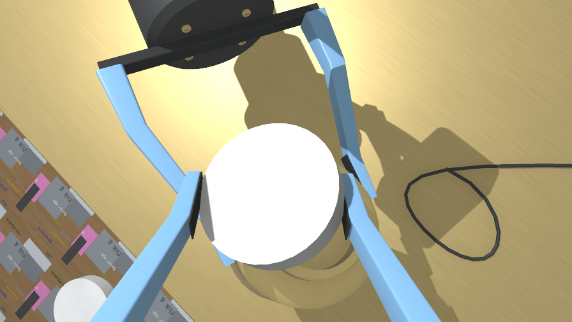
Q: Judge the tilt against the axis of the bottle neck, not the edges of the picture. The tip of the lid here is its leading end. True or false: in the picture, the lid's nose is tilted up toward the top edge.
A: False

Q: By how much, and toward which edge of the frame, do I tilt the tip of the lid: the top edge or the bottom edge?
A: 7° toward the top edge

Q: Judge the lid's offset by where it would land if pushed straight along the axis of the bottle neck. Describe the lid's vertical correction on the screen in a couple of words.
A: Move it down

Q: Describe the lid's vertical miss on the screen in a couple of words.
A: Too far up

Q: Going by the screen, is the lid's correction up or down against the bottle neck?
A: The correction is down on the screen.

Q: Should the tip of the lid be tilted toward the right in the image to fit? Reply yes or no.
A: no

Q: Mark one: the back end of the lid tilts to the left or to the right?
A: left

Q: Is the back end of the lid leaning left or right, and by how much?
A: Left, 28°

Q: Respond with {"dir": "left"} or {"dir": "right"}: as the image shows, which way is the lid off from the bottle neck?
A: {"dir": "left"}

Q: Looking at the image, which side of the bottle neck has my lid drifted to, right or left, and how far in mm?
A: Left, 21 mm
